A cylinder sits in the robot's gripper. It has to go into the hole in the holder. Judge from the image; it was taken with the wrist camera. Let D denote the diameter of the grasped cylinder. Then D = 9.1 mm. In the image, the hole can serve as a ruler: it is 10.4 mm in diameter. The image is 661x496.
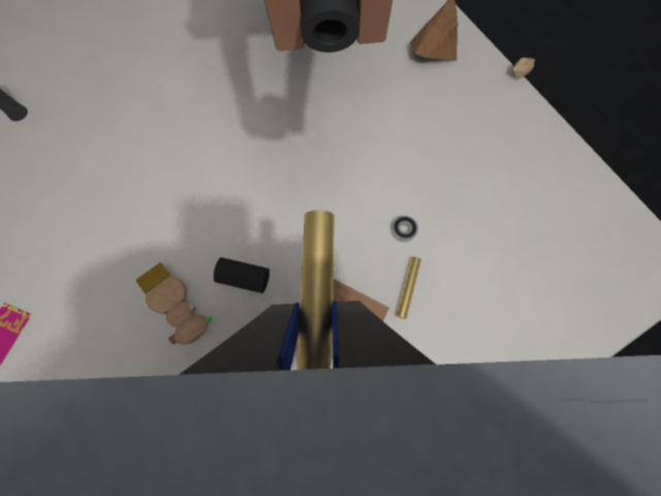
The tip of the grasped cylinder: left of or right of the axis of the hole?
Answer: left
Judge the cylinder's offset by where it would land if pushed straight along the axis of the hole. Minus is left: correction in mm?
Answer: 6.0 mm
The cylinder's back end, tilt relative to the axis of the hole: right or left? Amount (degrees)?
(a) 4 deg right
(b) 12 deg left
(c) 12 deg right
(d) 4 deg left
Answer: d
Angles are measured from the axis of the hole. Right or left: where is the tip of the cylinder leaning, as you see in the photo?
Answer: right
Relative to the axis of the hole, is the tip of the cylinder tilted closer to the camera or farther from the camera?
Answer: farther
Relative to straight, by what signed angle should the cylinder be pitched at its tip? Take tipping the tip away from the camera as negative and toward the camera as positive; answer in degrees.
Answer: +8°
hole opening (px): [330, 33]
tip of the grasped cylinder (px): [319, 215]
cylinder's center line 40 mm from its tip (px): [314, 355]
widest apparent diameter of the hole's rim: 32 px
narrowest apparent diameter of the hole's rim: 23 px
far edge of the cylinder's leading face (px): [320, 221]
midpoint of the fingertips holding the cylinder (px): [316, 312]
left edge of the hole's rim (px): [314, 34]
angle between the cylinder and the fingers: 63 deg
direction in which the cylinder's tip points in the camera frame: [0.03, -0.96, 0.28]
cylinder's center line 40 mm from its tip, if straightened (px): [325, 354]
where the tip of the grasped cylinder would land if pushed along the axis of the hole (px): [311, 34]
